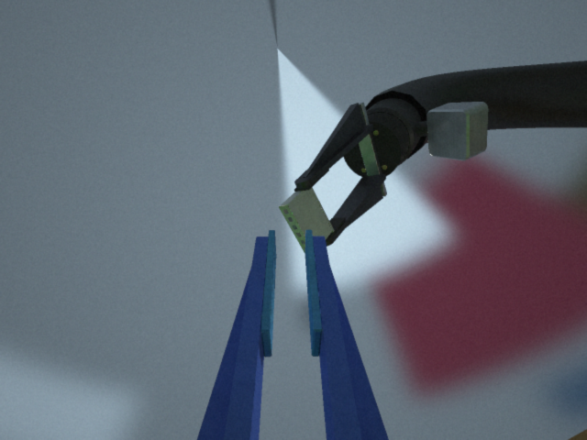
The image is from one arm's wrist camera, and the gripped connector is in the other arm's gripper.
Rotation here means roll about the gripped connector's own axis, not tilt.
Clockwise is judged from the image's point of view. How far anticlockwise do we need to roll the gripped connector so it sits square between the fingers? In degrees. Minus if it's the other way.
-8
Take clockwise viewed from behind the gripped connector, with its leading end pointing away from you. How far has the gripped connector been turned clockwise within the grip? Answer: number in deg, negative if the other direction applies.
8
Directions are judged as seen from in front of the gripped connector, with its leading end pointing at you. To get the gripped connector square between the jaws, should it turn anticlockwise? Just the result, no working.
No
